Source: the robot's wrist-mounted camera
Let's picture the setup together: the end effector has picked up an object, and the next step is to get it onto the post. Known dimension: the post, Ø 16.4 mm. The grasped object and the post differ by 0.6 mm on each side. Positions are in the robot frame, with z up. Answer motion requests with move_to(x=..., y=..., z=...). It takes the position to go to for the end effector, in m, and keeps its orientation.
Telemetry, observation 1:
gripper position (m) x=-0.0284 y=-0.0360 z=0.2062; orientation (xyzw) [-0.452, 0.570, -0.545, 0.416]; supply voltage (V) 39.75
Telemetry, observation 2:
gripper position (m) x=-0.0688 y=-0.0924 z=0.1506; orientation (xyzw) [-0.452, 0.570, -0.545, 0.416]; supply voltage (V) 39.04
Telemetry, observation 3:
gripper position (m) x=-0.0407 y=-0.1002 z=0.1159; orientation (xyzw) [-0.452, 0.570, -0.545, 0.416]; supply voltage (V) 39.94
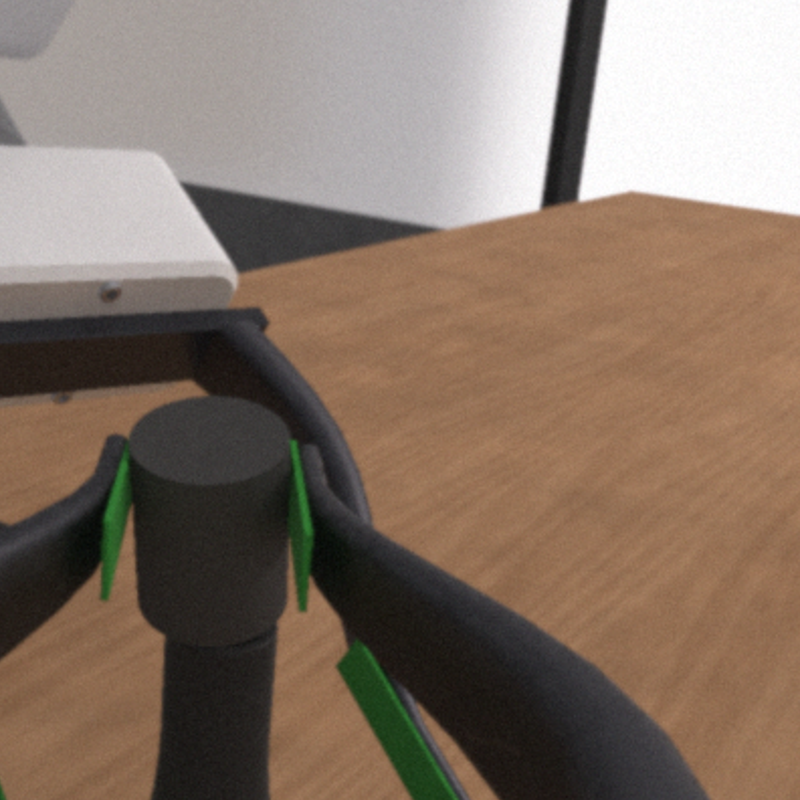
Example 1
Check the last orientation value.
[-0.452, 0.570, -0.545, 0.416]
